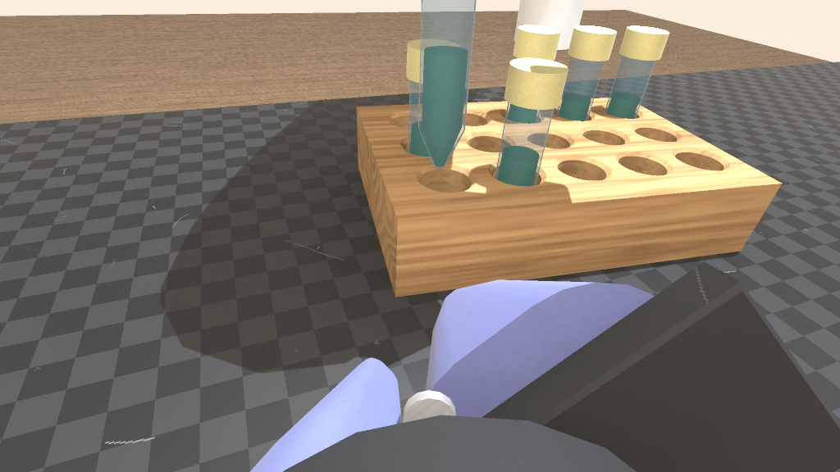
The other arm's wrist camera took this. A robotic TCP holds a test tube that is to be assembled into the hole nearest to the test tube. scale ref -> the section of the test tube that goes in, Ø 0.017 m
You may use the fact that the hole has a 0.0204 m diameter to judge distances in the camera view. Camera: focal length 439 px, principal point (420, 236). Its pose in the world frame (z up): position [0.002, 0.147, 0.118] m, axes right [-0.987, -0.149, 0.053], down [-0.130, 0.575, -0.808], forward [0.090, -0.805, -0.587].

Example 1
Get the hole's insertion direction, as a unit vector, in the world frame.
[0.00, 0.00, -1.00]
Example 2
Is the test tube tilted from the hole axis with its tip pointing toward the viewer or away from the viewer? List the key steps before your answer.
Tip at (439, 166)
50 mm back along its center line: (447, 23)
If it were straight, that would be at (451, 24)
The difference has a component of 0.9 px away from the viewer
At about 0.61 px/mm, that's 0.9 / 0.61 = 1.5 mm
Its upper end leans asin(1.5 / 50) = 2° that way, so its tip points toward the viewer
Final answer: Toward
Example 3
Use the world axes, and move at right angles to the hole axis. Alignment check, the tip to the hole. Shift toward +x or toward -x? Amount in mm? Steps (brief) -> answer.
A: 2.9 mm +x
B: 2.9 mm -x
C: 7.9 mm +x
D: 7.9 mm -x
Move to the right ≈ 3.0 mm, along [-1.00, -0.06, 0.00]
Move away from the viewer ≈ 2.2 mm, along [0.06, -1.00, 0.00]
x: 3.0 × -1.0 + 2.2 × 0.06 = -2.9 mm
Final answer: B
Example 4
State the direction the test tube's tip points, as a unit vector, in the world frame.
[-0.03, 0.03, -1.00]
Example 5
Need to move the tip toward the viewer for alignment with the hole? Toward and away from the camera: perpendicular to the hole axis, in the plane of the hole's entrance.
No
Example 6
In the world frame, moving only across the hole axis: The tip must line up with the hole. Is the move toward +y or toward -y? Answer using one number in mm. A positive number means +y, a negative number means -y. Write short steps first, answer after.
Move to the right ≈ 3.0 mm, along [-1.00, -0.06, 0.00]
Move away from the viewer ≈ 2.2 mm, along [0.06, -1.00, 0.00]
y: 3.0 × -0.06 + 2.2 × -1.0 = -2.4 mm
Final answer: -2.4
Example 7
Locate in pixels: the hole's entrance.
(446, 177)
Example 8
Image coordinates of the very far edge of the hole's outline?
(447, 165)
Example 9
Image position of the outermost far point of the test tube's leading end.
(439, 164)
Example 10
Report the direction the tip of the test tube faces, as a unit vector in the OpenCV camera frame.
[-0.03, 0.83, 0.56]
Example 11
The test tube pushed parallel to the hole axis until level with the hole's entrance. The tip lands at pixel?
(438, 179)
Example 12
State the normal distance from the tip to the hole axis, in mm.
3.7 mm
